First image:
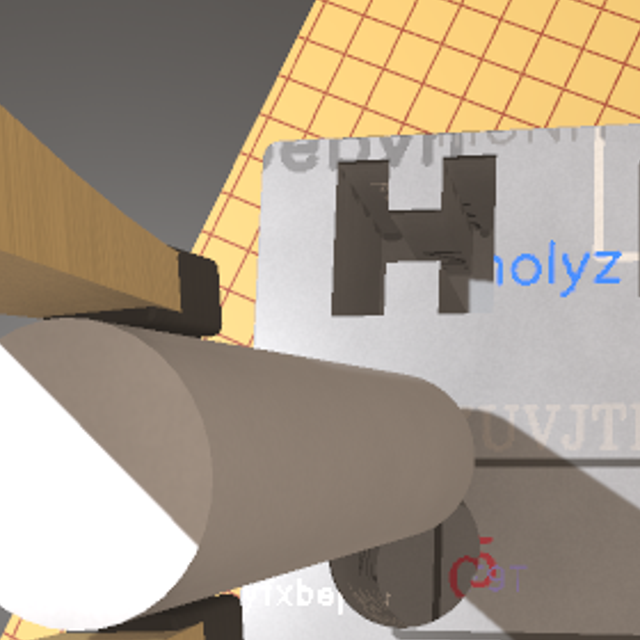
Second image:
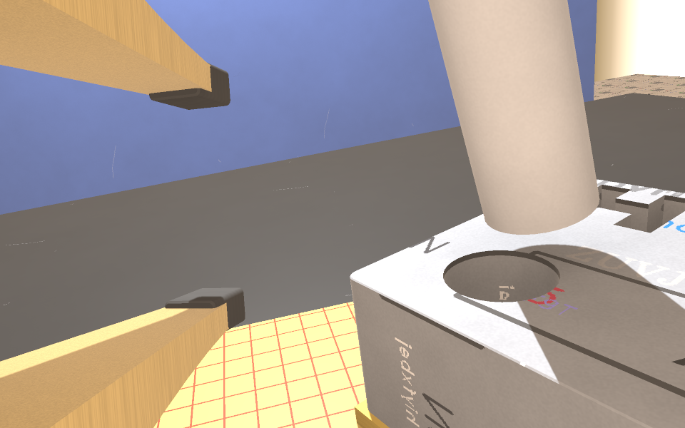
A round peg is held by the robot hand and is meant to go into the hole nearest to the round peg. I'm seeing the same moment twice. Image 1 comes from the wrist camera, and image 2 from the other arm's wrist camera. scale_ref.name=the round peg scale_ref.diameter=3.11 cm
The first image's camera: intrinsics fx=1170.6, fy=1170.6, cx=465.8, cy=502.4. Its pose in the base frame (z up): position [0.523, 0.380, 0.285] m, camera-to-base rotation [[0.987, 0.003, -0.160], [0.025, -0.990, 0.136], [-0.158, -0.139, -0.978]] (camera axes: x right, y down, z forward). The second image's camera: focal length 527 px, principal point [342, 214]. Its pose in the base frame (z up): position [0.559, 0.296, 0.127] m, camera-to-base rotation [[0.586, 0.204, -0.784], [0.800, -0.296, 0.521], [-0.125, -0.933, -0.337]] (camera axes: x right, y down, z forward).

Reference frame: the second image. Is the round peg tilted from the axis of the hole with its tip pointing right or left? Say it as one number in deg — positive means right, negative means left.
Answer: 10

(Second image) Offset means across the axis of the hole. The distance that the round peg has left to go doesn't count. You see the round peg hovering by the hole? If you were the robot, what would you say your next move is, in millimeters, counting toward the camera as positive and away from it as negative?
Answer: +12.6 mm

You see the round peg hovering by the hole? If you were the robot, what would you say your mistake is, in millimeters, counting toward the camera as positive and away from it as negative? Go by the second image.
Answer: -12.6 mm

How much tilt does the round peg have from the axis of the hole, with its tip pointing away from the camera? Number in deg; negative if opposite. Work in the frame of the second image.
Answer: 6

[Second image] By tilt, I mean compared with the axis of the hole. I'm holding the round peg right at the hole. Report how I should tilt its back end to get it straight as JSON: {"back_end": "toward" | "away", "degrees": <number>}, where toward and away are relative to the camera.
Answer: {"back_end": "away", "degrees": 6}
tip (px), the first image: [395, 455]
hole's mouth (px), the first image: [403, 550]
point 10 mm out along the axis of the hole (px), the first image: [392, 545]
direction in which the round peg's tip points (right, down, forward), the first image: [0.24, -0.06, 0.97]
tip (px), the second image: [539, 206]
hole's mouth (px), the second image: [499, 273]
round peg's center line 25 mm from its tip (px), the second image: [522, 124]
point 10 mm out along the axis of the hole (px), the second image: [498, 241]
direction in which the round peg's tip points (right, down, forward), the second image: [0.32, 0.87, 0.37]
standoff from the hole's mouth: 15.2 mm
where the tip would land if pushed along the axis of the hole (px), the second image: [539, 255]
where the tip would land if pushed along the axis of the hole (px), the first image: [411, 469]

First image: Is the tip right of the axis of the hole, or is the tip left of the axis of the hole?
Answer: right

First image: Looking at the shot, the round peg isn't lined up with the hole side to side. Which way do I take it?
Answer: Left

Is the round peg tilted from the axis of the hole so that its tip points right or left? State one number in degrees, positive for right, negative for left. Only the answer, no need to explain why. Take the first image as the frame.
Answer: 5

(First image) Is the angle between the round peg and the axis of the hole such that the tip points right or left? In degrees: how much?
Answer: 5° right
